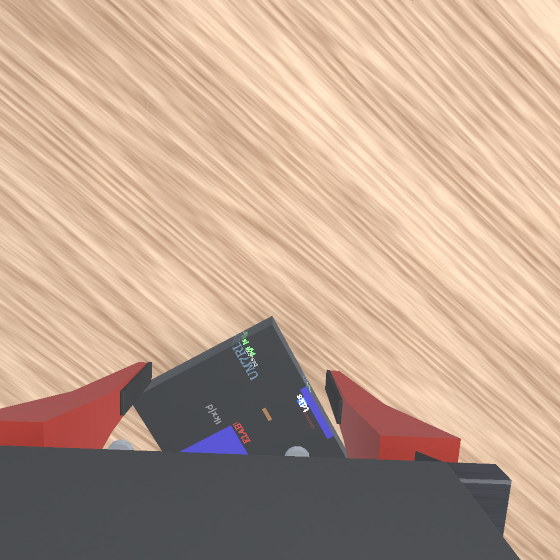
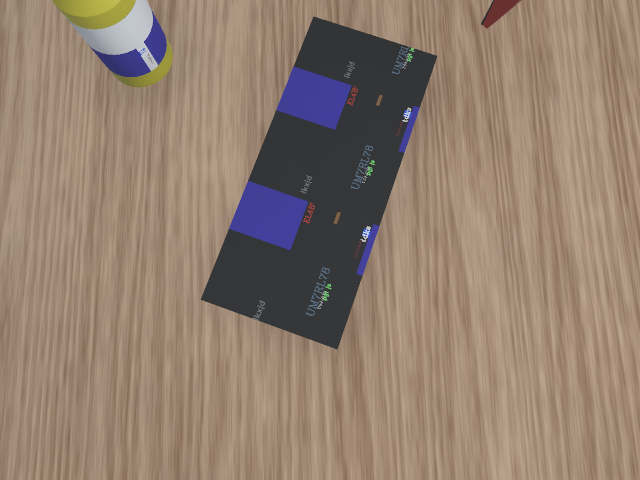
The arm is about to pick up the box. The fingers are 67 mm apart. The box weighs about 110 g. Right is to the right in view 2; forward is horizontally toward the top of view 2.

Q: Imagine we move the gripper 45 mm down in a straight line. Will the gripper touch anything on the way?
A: No.
